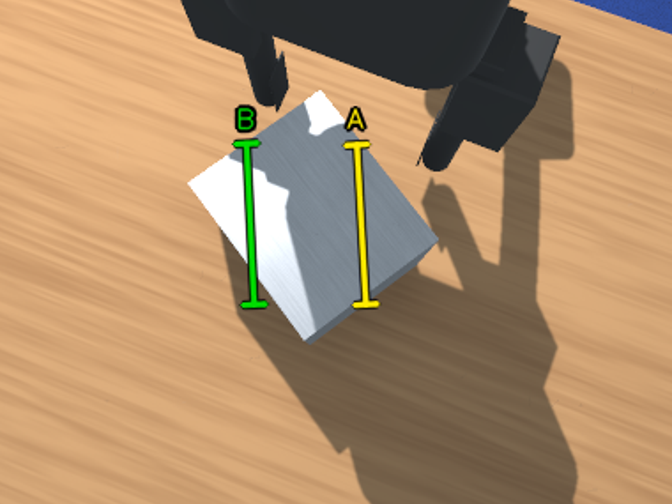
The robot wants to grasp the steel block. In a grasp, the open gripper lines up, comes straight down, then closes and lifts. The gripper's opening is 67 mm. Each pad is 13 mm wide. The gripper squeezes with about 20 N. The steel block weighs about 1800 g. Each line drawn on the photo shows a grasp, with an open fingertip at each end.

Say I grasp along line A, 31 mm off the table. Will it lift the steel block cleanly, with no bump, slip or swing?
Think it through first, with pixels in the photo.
Open fingertips: [356, 144] and [365, 304]
Way in: a finger hits the steel block at [351, 301].
Answer: No.
